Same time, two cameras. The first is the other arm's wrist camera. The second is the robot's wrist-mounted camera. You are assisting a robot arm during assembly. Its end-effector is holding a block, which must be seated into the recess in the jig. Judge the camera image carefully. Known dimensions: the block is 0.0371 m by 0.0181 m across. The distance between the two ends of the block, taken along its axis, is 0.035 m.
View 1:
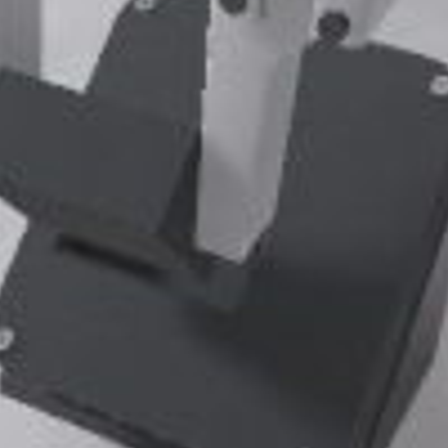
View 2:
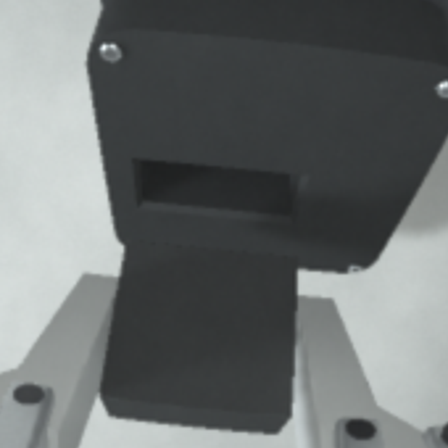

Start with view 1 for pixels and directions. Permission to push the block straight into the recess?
Yes. It's lined up and straight, so push it straight in.
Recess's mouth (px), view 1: (162, 233)
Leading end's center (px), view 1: (134, 205)
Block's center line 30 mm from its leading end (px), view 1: (83, 155)
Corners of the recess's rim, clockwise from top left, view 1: (96, 161), (268, 219), (233, 310), (60, 247)
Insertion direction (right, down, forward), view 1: [0.27, 0.35, 0.90]
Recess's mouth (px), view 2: (218, 193)
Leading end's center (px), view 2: (210, 267)
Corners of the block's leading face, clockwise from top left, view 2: (125, 239), (298, 256), (285, 291), (131, 276)
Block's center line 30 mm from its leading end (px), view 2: (196, 396)
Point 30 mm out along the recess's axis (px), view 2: (206, 307)
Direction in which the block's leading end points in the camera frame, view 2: [0.11, -0.84, 0.53]
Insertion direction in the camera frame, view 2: [0.11, -0.84, 0.53]
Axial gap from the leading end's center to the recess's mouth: 0.0202 m
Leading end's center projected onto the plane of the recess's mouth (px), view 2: (217, 193)
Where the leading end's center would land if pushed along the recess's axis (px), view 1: (162, 233)
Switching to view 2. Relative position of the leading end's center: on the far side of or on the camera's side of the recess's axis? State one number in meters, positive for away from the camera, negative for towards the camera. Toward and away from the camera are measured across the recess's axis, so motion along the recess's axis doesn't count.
0.0000
